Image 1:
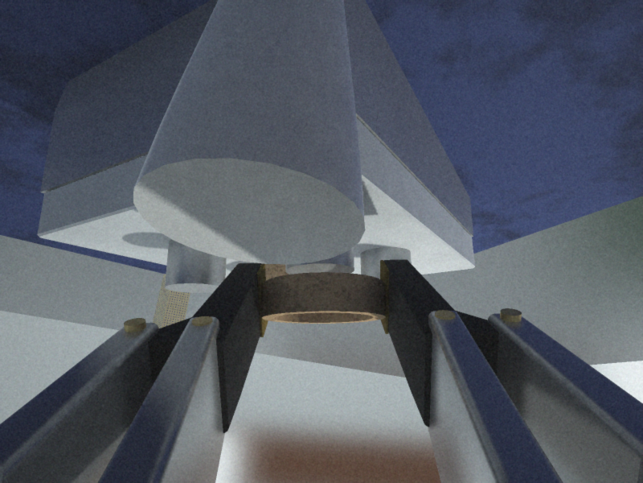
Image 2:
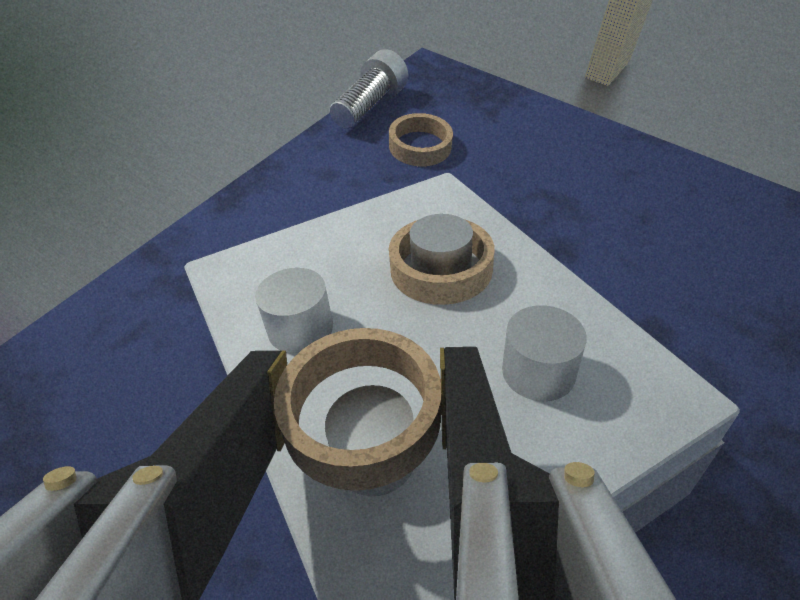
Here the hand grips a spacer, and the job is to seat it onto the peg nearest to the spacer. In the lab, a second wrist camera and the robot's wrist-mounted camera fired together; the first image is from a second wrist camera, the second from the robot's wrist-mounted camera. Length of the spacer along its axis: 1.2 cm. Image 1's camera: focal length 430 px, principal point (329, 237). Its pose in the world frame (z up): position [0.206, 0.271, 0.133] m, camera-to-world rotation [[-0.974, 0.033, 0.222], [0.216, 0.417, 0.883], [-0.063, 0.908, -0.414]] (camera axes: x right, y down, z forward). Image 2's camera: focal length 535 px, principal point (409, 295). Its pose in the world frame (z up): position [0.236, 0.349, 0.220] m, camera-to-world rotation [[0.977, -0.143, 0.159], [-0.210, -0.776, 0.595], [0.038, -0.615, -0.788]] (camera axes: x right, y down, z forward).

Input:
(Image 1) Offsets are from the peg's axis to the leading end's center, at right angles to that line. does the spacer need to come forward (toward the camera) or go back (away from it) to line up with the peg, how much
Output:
back, 2 mm
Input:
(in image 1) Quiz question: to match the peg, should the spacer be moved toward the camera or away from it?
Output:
Away from it
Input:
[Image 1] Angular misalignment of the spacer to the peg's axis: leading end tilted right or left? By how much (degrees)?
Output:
1° right
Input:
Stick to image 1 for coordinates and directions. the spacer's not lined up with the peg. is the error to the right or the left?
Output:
to the right
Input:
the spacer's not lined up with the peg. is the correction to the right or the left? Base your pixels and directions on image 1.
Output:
to the left
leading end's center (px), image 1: (323, 284)
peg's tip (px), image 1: (320, 271)
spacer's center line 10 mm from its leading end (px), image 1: (323, 312)
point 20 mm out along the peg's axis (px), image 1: (320, 327)
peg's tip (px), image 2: (369, 421)
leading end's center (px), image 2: (362, 415)
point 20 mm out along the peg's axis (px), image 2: (361, 377)
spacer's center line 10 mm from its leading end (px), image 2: (358, 393)
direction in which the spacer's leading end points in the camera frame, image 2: [0.03, 0.72, 0.69]
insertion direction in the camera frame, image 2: [0.04, 0.72, 0.69]
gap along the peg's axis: 5 mm
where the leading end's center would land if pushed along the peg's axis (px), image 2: (364, 426)
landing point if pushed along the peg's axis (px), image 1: (323, 270)
